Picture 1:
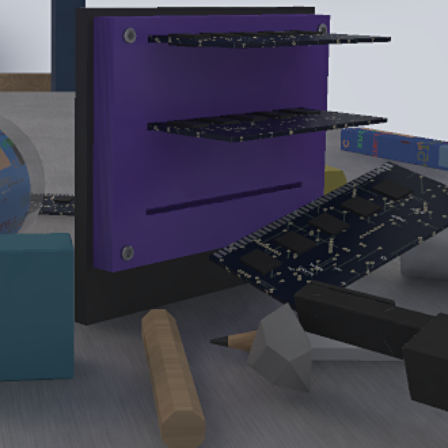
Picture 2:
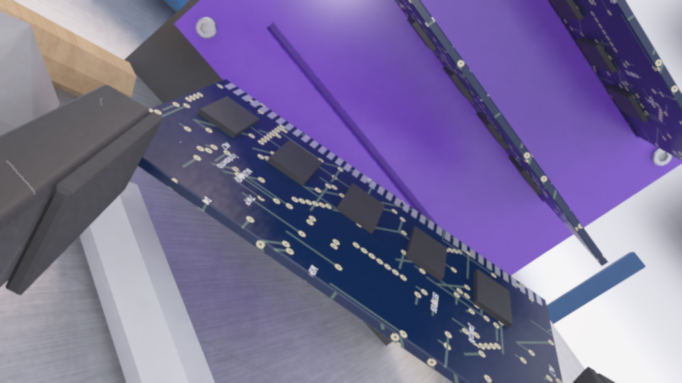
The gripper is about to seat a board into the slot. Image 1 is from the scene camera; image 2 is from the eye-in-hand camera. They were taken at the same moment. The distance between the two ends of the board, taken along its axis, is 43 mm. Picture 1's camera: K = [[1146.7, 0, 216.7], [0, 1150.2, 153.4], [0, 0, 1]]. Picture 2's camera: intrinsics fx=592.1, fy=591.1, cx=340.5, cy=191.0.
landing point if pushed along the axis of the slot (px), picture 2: [375, 146]
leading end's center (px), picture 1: [303, 208]
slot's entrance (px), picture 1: [229, 197]
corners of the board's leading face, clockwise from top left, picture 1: [212, 253], [384, 163], [384, 167], [213, 257]
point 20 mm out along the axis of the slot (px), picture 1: [273, 206]
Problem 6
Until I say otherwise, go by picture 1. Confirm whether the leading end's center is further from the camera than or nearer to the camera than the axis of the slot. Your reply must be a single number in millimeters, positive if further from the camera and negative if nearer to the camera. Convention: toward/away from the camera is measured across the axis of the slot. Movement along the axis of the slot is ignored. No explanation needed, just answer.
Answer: 0
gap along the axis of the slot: 33 mm
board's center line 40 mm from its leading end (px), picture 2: [342, 287]
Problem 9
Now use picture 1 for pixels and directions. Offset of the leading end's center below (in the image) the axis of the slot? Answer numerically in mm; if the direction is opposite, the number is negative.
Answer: -1
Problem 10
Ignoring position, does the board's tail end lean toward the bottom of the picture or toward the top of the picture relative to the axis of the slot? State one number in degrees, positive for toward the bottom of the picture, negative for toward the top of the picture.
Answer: 11
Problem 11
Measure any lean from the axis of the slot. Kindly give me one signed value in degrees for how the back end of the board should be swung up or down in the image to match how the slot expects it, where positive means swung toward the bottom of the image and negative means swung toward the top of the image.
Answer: -11°
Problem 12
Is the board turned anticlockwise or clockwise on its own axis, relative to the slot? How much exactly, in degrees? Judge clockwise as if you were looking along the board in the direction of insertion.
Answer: anticlockwise, 19°
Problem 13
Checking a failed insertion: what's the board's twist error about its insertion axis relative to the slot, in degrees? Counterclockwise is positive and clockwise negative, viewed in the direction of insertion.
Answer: 19°
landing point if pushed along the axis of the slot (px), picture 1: [229, 193]
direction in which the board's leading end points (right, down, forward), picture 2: [0.21, -0.33, 0.92]
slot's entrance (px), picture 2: [371, 150]
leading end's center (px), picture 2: [384, 192]
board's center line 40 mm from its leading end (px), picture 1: [391, 251]
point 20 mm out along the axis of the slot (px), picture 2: [375, 176]
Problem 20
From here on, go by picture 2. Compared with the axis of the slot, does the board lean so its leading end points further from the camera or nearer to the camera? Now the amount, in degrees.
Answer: further, 3°
